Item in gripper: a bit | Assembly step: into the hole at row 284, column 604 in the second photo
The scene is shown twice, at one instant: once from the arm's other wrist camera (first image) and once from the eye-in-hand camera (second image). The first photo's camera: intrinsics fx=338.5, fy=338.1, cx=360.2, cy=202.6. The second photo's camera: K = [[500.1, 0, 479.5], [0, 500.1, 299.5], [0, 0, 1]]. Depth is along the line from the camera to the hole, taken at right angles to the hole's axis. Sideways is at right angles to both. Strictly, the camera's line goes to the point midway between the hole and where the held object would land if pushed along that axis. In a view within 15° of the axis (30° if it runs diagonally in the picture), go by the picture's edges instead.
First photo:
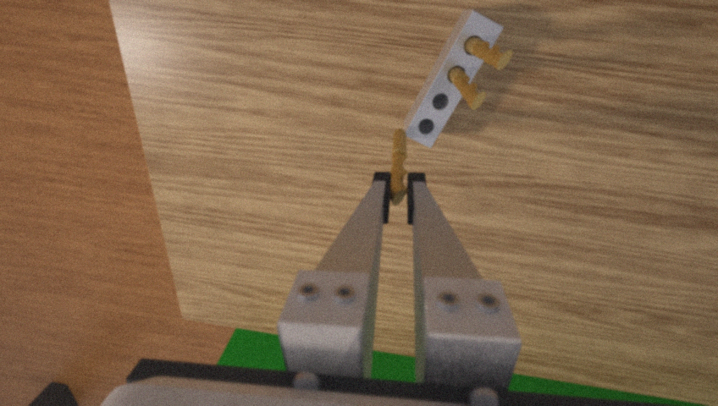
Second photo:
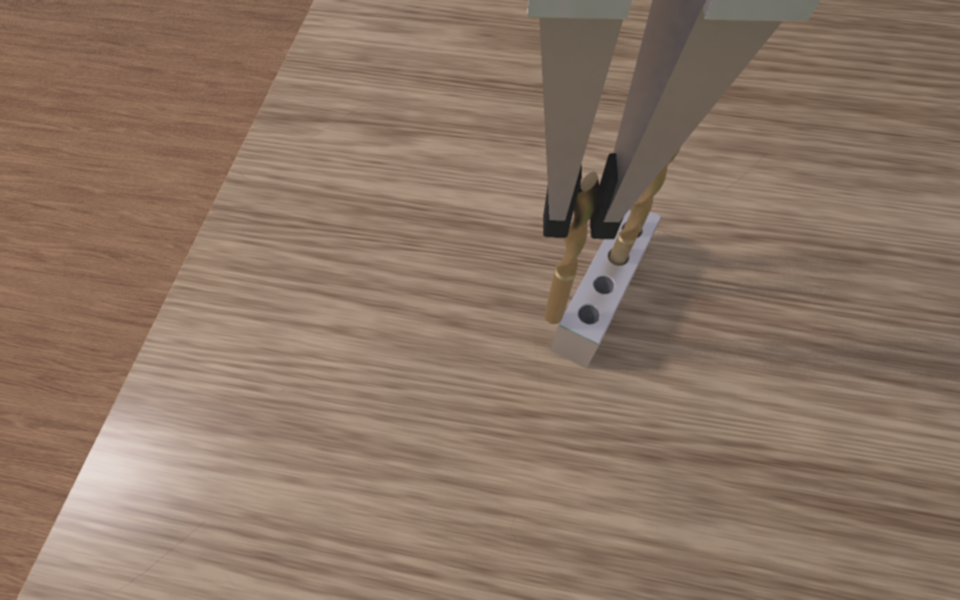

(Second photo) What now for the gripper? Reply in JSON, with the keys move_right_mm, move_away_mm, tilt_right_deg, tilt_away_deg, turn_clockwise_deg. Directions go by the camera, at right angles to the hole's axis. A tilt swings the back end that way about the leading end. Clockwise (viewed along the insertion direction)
{"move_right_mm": 18.5, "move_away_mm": 29.2, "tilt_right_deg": 0, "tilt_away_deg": -2, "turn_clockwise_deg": 0}
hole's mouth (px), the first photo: [440, 101]
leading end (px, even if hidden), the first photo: [399, 134]
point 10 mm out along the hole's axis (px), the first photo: [442, 105]
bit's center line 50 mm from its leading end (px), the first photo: [399, 158]
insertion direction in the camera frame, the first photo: [0.11, -0.49, 0.87]
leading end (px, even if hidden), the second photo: [553, 316]
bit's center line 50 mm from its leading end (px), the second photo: [567, 265]
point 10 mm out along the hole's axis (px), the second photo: [607, 275]
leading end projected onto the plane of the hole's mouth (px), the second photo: [552, 320]
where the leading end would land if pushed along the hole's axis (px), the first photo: [399, 132]

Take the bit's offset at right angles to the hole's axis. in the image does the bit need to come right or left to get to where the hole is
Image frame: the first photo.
right
